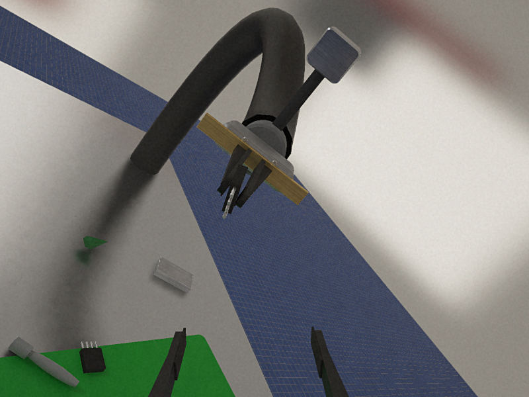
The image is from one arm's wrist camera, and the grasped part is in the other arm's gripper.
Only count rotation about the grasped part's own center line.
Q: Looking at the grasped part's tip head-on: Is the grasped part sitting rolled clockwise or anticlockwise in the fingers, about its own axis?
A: Anticlockwise
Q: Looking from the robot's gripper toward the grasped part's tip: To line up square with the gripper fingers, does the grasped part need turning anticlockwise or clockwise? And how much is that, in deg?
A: 17 deg anticlockwise
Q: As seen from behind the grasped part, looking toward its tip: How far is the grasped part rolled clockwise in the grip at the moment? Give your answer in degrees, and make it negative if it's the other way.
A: +17
